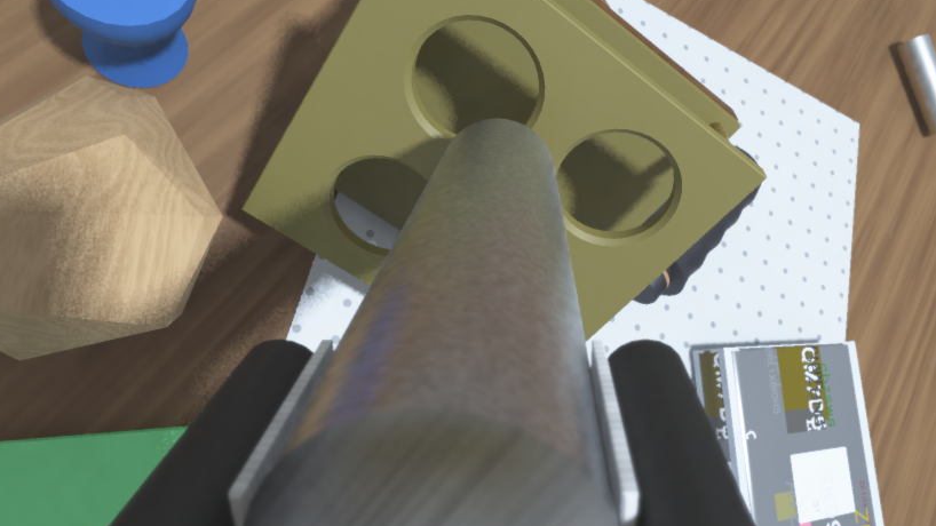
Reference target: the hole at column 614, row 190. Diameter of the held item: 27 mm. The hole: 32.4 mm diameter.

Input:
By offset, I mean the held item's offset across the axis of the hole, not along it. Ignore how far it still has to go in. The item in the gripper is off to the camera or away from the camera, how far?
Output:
To the camera, 11.5 mm.
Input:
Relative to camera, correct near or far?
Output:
Far
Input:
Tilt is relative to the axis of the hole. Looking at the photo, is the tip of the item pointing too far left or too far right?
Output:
It's pointing too far left.
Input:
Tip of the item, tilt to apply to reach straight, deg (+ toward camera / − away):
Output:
13°
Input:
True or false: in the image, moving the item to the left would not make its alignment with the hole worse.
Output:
False
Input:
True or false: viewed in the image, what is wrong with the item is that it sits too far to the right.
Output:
False
